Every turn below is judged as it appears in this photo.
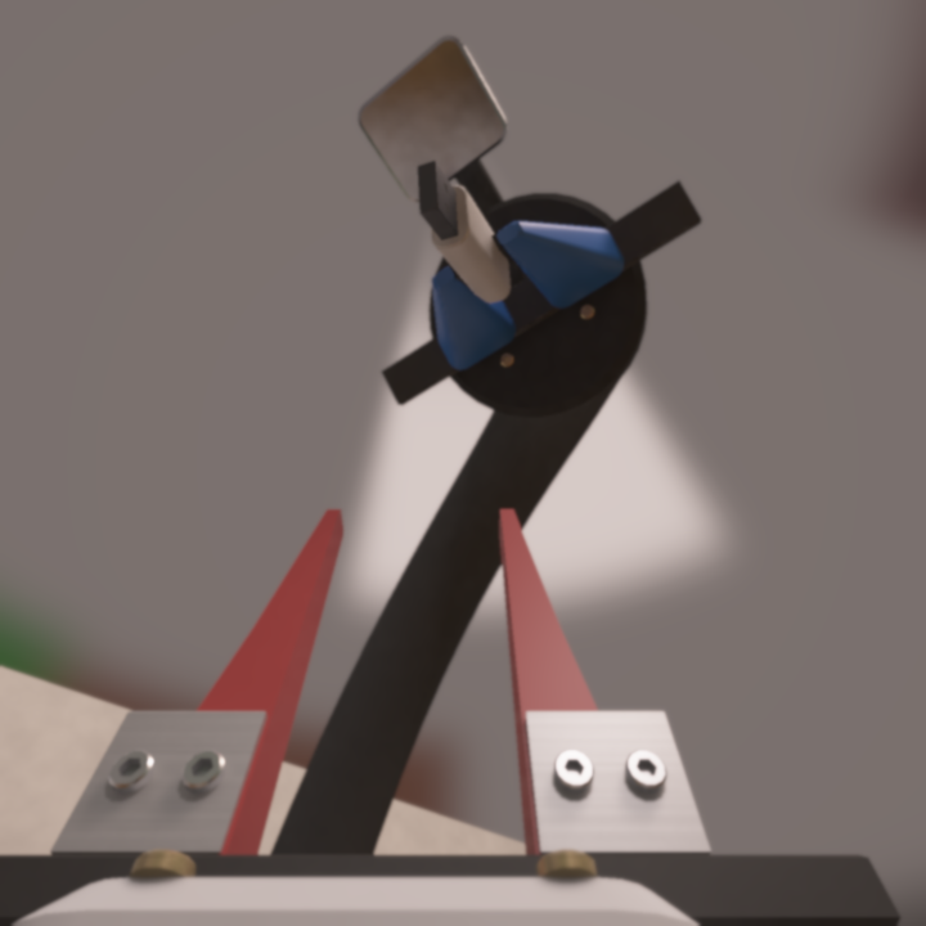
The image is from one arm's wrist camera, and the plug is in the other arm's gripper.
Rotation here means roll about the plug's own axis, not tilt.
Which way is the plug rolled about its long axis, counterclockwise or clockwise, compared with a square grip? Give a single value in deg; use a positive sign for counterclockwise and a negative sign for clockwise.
-20
